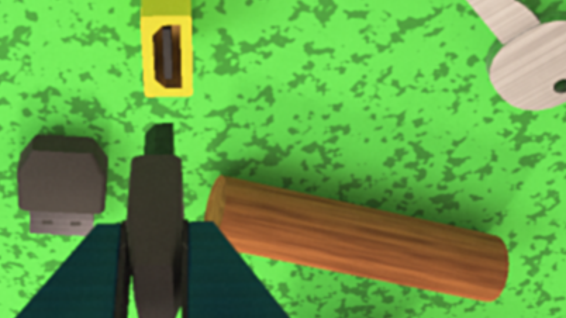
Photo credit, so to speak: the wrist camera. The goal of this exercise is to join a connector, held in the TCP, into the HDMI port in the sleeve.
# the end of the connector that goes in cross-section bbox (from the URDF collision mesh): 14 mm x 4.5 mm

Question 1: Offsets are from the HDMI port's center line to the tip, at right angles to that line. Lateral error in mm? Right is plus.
-1 mm

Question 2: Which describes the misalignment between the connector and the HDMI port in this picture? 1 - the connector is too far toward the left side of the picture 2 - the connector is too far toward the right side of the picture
1

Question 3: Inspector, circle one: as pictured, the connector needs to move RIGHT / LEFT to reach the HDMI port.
Right

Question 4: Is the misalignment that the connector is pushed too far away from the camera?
Yes

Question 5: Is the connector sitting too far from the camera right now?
Yes

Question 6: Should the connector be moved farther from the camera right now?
No
